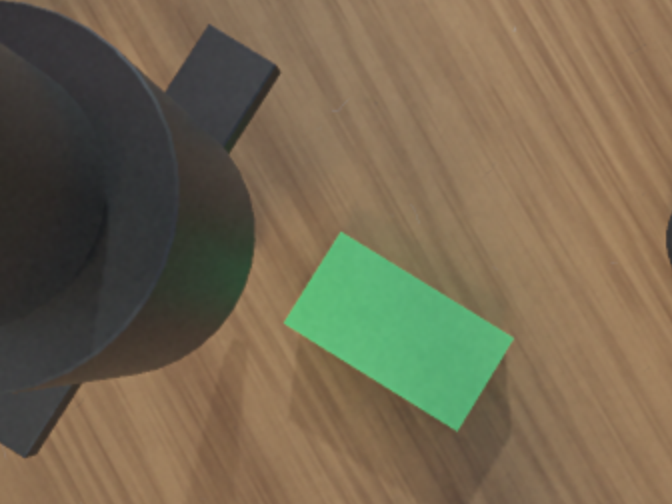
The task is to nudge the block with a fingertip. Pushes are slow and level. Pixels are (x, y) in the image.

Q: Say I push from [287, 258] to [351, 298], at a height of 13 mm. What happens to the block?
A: It slides along with almost no turn.
